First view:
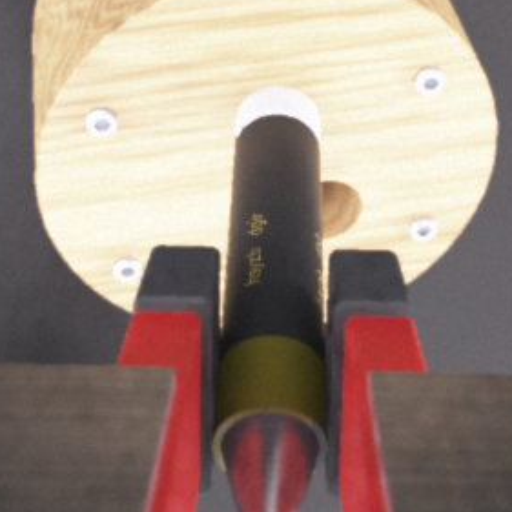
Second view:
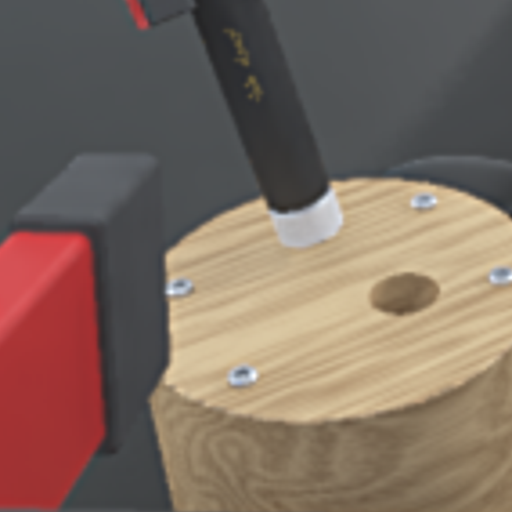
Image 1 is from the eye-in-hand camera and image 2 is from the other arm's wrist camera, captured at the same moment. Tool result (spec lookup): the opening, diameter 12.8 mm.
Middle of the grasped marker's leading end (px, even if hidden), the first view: x=277, y=119
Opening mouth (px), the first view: x=324, y=210
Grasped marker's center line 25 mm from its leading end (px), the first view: x=275, y=218
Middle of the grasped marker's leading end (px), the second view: x=312, y=231
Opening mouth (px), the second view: x=404, y=293
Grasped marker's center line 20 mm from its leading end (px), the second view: x=278, y=141
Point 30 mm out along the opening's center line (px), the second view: x=388, y=149
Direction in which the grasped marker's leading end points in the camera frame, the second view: [0.21, 0.84, 0.51]
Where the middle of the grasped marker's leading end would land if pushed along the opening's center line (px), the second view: x=315, y=248
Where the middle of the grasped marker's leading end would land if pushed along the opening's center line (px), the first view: x=274, y=104

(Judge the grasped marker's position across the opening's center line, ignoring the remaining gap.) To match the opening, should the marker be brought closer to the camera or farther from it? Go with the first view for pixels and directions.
Farther

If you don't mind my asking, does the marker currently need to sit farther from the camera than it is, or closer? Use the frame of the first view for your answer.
farther

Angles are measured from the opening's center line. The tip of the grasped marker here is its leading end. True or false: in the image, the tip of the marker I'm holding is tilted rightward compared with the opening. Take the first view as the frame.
True

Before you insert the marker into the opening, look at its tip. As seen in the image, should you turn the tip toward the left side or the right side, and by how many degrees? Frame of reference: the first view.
The left side, 8 degrees

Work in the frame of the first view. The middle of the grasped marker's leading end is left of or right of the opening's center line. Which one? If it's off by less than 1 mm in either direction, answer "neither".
Left

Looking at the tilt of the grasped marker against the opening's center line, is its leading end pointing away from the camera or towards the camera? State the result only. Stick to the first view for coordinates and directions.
Away

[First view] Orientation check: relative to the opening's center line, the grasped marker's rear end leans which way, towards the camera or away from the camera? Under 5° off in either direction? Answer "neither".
Towards

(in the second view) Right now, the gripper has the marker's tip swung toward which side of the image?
Right

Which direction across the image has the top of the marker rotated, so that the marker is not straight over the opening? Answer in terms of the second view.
Left

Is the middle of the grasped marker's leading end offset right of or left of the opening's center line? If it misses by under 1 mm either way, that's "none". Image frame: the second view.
Left

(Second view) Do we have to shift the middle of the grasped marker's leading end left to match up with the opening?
No
